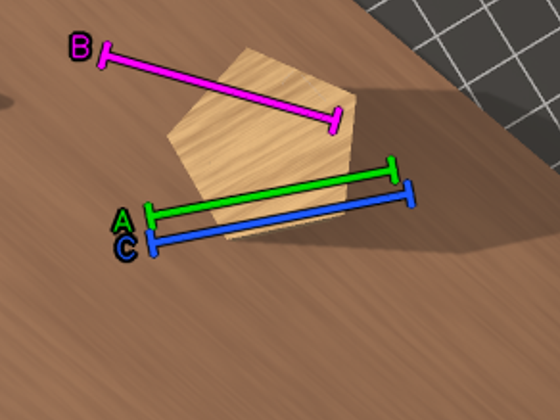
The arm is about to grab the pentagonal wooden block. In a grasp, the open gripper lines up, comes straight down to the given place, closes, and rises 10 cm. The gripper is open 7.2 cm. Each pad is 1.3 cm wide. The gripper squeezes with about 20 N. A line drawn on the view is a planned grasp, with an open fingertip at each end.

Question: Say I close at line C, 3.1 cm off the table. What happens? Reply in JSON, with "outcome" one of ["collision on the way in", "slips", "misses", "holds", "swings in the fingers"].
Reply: {"outcome": "holds"}
